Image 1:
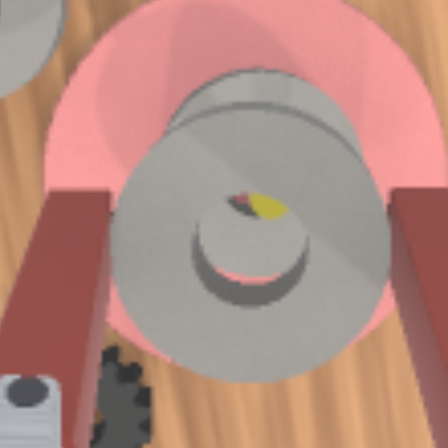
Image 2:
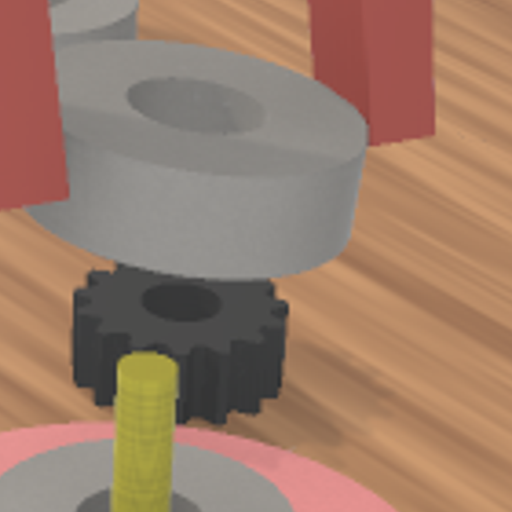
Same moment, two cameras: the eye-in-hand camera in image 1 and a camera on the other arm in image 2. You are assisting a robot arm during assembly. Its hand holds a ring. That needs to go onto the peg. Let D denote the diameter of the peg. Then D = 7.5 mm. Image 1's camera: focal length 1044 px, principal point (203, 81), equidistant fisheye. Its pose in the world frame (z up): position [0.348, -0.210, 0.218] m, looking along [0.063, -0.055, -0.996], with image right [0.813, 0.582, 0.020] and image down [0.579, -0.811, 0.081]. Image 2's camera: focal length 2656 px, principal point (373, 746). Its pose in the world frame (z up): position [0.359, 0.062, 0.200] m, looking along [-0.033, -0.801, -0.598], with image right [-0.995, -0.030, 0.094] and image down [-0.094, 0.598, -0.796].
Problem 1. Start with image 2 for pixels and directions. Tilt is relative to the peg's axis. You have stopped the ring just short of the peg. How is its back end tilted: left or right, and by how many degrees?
Right, 4.7°

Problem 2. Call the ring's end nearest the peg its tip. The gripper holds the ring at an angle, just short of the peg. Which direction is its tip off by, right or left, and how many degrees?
Left, 4.7 degrees

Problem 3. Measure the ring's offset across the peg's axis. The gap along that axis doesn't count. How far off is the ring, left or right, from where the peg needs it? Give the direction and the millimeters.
3.2 mm right

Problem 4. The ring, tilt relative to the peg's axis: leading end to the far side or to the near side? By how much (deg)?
near side, 2.8 degrees

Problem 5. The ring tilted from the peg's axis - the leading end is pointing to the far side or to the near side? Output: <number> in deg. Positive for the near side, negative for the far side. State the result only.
+2.8

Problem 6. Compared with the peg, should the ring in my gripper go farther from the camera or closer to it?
It should go closer to the camera.

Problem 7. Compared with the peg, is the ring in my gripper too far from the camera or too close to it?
It's too far from the camera.
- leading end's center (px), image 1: (252, 231)
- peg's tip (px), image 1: (271, 198)
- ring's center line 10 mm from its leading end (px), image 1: (250, 246)
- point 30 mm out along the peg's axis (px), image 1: (288, 236)
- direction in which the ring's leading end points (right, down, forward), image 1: [0.08, -0.08, 0.99]
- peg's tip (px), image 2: (147, 367)
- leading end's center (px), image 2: (182, 206)
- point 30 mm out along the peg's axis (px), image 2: (158, 142)
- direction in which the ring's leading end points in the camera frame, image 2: [-0.17, 0.82, 0.55]
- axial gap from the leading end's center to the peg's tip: 20.3 mm
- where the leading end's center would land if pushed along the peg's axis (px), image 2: (174, 354)
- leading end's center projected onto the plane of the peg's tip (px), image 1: (244, 205)

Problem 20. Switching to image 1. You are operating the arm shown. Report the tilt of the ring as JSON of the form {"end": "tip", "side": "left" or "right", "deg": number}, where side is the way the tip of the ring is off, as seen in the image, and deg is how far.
{"end": "tip", "side": "right", "deg": 5.5}

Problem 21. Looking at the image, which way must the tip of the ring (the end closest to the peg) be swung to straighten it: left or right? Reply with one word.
left
